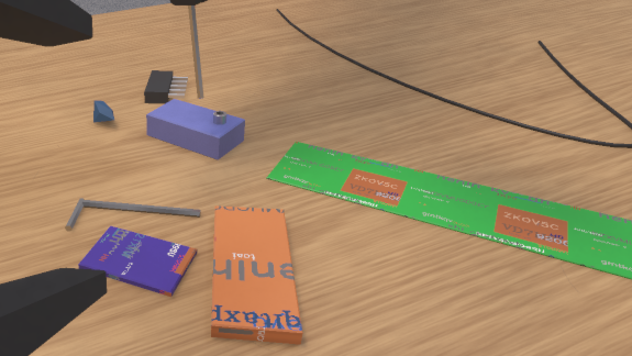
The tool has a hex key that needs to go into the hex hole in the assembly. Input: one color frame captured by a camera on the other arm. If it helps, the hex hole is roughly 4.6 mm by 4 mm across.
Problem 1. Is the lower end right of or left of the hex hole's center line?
Left
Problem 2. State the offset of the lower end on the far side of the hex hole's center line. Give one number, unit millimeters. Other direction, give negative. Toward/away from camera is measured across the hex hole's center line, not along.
-16.8
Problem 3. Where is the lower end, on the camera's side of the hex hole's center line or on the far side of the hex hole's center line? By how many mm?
Camera's side, 16.8 mm
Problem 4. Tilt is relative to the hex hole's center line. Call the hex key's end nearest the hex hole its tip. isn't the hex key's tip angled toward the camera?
yes
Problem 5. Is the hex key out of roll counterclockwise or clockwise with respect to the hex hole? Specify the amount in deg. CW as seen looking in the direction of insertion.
Unclear from this view: somewhere between 29° clockwise and 42° counterclockwise. A closer look or another angle would help.
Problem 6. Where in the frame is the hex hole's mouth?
[220, 113]
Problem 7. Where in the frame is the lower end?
[200, 97]
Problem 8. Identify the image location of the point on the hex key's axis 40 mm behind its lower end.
[193, 24]
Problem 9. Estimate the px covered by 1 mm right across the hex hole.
1.7
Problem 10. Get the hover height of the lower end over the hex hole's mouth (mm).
17.1 mm
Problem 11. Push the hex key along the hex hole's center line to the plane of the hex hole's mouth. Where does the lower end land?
[200, 125]
